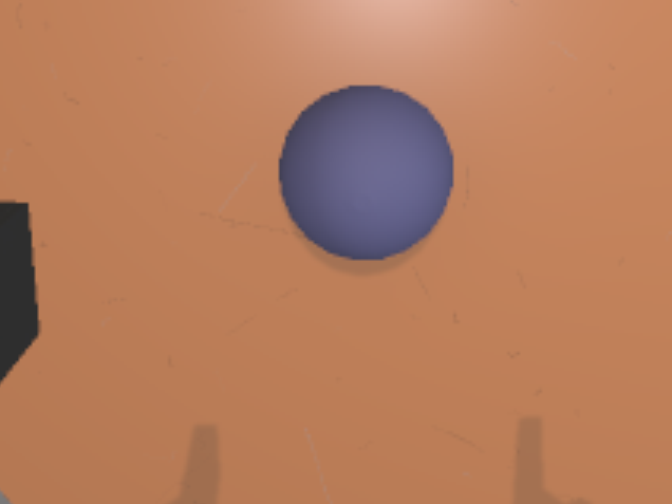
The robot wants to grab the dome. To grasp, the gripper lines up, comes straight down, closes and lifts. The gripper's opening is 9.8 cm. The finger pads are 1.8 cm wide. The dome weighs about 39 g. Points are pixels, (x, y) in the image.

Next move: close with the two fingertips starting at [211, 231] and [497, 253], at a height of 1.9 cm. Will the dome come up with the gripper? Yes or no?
No
